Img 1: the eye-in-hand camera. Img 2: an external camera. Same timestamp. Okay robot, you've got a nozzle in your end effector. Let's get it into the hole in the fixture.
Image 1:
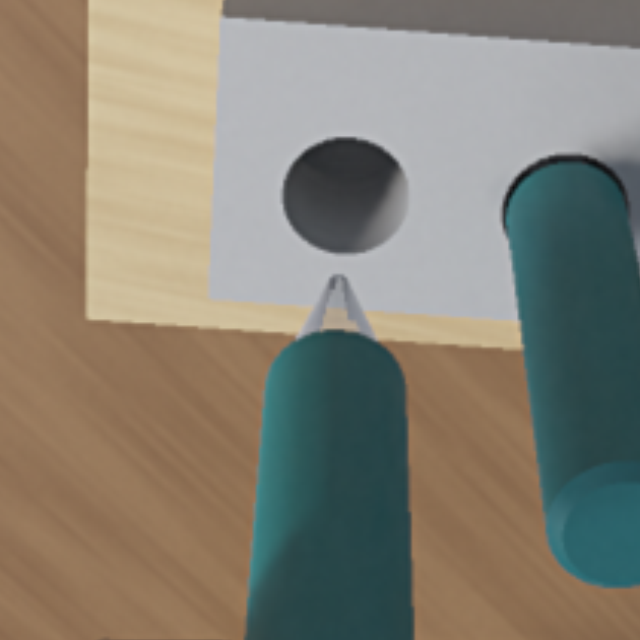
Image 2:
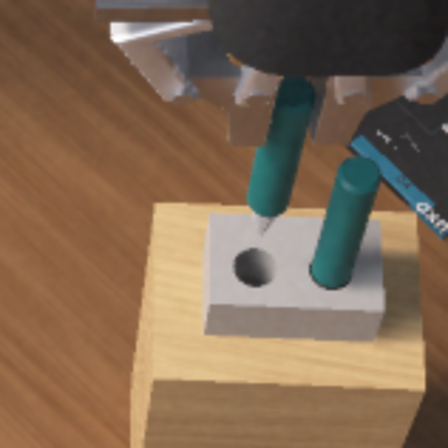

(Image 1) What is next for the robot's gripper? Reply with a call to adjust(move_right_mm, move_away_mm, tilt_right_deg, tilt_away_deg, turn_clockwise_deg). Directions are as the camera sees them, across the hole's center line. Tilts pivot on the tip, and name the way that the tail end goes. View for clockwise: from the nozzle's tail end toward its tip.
adjust(0.5, 0.6, 0, 0, 0)
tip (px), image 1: (338, 284)
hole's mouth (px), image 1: (345, 196)
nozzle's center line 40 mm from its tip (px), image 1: (331, 583)
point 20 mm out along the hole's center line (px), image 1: (343, 308)
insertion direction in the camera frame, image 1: [0.01, -0.55, 0.83]
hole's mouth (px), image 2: (255, 267)
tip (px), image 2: (260, 232)
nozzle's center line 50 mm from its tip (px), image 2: (284, 125)
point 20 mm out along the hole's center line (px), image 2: (263, 229)
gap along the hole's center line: 17 mm
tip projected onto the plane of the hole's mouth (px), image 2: (253, 265)
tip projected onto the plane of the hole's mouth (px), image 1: (340, 190)
